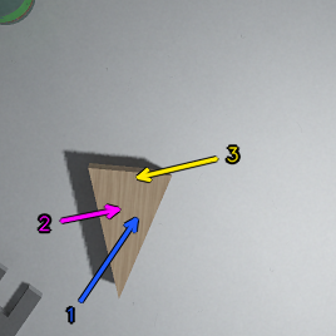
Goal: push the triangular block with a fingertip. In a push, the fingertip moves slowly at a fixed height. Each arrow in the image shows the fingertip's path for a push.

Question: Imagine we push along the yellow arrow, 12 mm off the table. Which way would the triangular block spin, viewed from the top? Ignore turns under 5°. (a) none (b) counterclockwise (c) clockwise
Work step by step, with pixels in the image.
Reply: The push goes from [215, 158] to [138, 177].
In the image, it goes mostly left.
The center of mass is at [125, 209].
The push's line passes above the center of mass.
Pushing left, above the center of mass, turns it counterclockwise.
Answer: b
